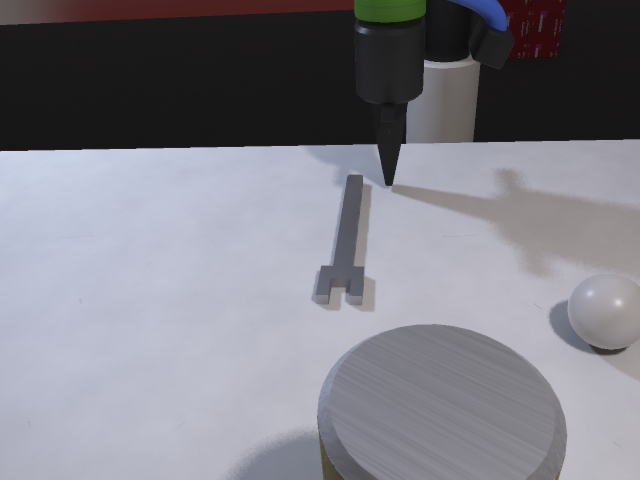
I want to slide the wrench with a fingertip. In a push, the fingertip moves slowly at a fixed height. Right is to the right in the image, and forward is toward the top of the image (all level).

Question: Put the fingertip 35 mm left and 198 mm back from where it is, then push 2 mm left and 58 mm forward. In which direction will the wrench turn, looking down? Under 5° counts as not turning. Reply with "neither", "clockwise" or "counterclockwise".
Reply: neither
